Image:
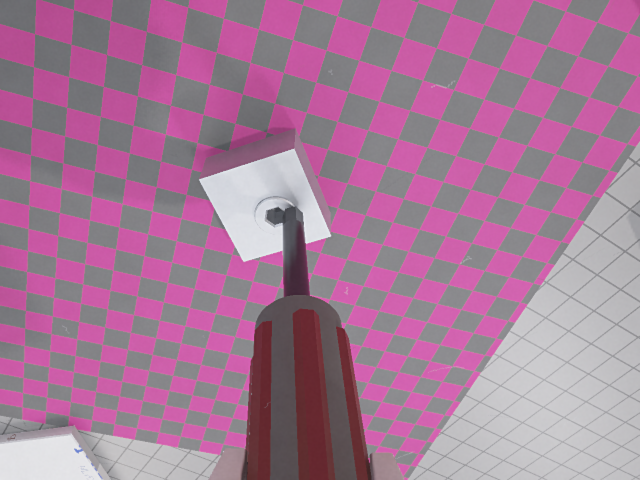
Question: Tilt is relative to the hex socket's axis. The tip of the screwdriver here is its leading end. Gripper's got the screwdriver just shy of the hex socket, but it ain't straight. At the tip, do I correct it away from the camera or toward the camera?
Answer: Toward

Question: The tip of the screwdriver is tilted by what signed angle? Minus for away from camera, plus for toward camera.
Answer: -6°

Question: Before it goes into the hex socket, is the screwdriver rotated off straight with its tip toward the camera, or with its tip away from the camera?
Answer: It's rotated with its tip away from the camera.

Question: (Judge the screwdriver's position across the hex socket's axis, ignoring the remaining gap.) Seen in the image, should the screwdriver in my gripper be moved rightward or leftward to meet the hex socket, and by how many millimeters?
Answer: Leftward, 5.3 mm

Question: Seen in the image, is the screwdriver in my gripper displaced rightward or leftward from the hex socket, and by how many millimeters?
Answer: Rightward, 5.3 mm

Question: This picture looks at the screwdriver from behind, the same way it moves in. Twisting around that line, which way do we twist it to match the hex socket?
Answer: Counterclockwise.

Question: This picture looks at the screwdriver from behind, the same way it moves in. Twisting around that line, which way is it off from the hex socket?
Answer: Clockwise.

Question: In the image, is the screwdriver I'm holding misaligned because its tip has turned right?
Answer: No

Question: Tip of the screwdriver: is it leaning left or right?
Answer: Left.

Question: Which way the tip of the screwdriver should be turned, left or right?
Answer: It should be turned to the right.

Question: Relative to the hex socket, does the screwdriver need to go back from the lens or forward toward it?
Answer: Back from the lens, 1.8 mm.
